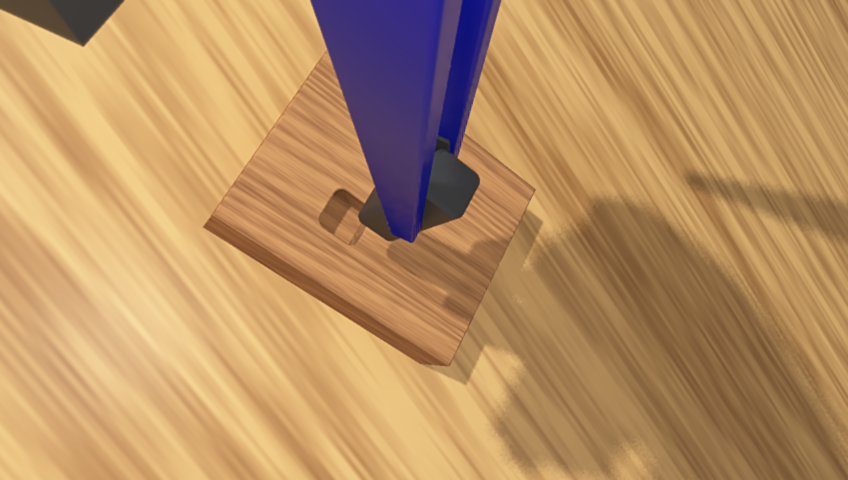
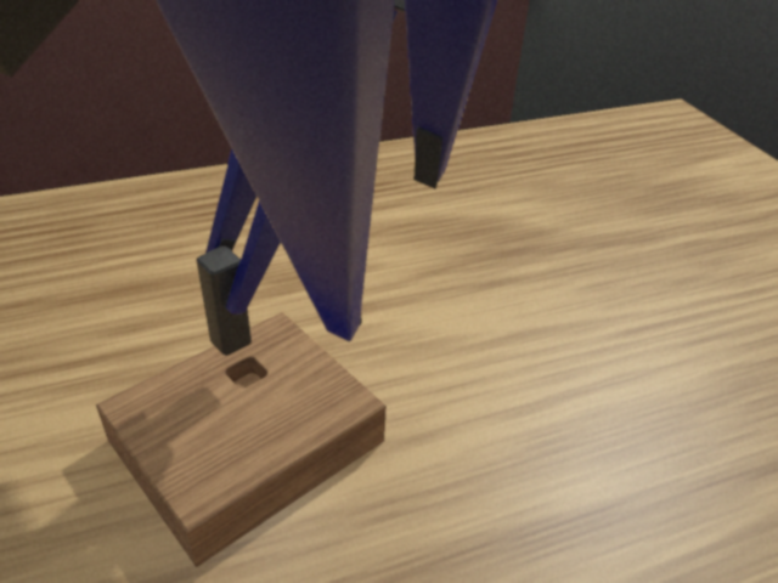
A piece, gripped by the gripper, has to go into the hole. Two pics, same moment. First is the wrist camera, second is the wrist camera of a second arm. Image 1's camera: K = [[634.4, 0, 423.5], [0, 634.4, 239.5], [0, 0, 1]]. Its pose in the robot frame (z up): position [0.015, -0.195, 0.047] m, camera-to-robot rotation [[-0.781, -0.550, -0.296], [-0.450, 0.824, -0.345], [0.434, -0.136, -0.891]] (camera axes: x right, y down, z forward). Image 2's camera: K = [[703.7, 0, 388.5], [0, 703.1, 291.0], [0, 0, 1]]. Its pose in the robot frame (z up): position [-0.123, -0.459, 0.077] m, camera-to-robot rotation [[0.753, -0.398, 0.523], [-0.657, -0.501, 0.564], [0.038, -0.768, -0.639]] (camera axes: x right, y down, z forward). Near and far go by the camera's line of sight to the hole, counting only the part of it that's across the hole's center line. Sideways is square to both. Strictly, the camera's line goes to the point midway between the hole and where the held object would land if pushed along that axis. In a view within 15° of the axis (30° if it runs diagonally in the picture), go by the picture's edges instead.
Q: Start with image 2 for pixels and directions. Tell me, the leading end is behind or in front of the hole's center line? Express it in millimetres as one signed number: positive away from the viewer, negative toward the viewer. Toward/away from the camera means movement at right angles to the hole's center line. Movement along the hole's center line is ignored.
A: -2.4
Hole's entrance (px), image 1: (347, 216)
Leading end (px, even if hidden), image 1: (383, 213)
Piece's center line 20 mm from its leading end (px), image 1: (411, 201)
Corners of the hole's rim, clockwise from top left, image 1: (339, 185), (376, 210), (354, 247), (316, 222)
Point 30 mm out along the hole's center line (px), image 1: (381, 198)
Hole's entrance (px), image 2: (246, 371)
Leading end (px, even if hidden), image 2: (231, 342)
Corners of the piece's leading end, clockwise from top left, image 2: (211, 340), (235, 328), (251, 343), (226, 356)
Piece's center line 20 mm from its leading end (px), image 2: (225, 305)
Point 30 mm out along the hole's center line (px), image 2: (239, 321)
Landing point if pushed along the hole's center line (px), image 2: (236, 377)
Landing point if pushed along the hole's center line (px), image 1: (359, 224)
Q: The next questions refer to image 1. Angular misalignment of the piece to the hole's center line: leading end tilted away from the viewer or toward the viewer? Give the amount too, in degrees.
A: 0°
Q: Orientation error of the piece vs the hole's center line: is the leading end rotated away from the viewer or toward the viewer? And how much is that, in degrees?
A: 0°
